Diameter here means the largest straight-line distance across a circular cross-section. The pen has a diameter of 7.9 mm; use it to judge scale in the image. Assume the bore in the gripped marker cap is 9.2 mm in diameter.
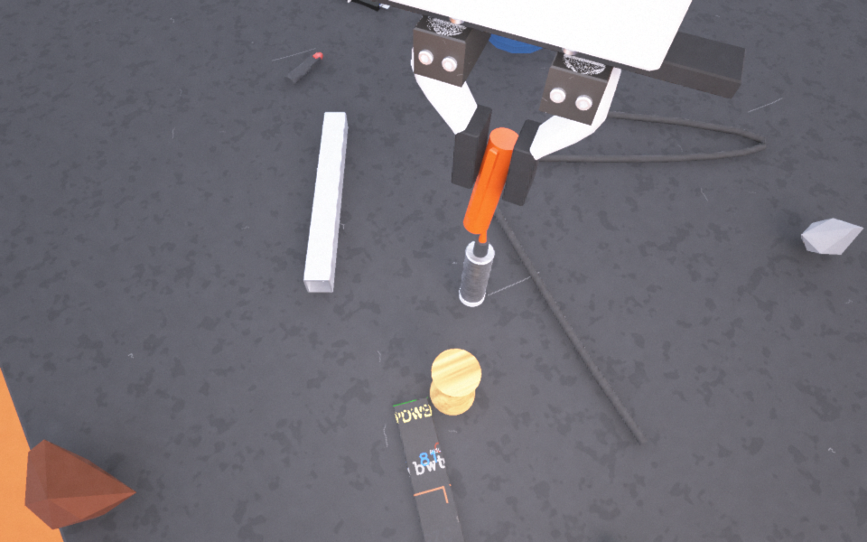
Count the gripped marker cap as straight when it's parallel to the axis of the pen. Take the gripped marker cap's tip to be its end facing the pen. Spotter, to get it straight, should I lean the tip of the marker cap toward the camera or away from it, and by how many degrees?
Away from the camera, 3°
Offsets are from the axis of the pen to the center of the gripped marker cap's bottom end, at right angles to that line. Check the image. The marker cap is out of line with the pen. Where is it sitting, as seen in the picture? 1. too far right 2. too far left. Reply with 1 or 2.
2
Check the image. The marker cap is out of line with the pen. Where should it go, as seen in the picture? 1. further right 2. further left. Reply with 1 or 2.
1
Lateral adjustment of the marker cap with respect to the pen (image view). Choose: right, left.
Right
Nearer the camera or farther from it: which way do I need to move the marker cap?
Nearer the camera.
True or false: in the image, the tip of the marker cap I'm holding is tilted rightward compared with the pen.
False
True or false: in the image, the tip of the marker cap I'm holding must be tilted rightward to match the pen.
True
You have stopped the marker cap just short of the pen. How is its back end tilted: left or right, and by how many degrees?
Right, 6°
